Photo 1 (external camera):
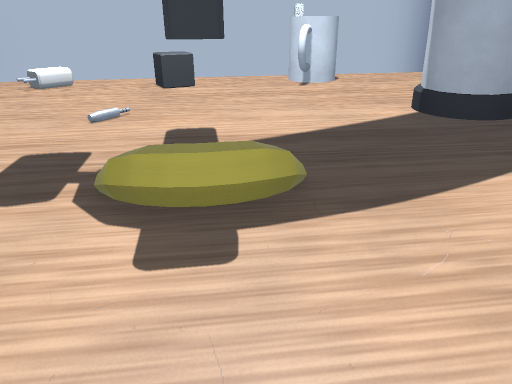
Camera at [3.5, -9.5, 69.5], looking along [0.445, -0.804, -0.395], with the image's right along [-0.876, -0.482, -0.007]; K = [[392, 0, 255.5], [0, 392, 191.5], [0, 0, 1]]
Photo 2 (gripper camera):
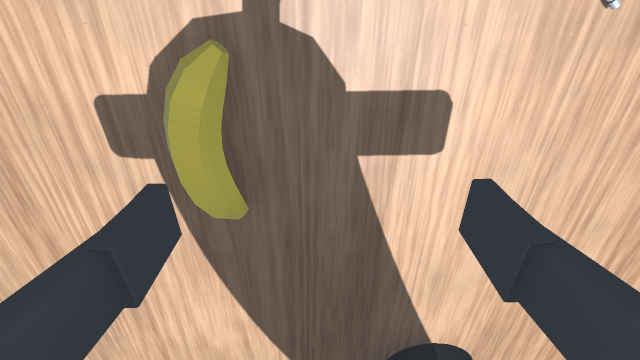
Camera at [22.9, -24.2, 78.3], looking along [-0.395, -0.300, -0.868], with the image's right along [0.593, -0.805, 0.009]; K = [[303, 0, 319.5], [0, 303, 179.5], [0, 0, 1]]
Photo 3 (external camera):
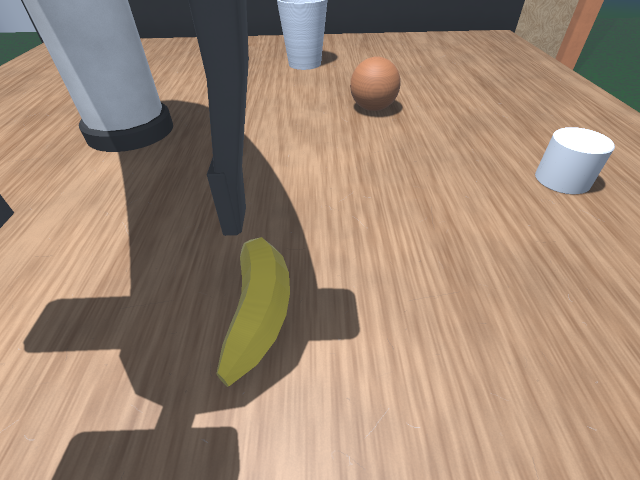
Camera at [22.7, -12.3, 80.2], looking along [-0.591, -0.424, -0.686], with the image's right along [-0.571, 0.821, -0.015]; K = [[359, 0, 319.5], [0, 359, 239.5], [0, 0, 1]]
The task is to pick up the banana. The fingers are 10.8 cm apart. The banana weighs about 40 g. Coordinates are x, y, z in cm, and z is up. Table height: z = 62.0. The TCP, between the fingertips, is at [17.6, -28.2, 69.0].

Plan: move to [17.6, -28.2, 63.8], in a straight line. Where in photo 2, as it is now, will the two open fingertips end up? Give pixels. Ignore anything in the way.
[215, 152] and [422, 149]

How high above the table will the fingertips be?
1.8 cm

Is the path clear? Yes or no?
No
